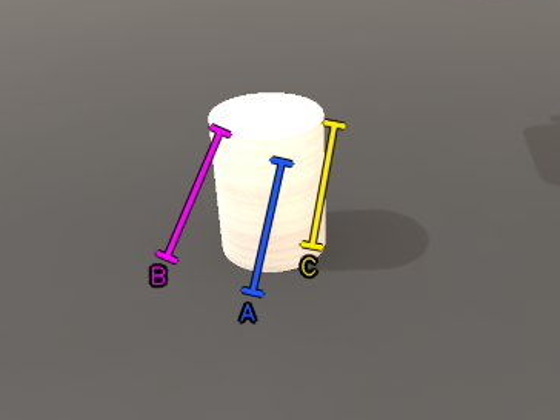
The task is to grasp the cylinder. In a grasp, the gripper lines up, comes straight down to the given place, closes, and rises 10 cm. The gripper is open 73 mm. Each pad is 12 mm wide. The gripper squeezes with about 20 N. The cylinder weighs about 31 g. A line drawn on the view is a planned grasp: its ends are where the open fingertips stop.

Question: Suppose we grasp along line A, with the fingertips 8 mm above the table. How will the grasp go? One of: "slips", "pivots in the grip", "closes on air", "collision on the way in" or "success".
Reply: success
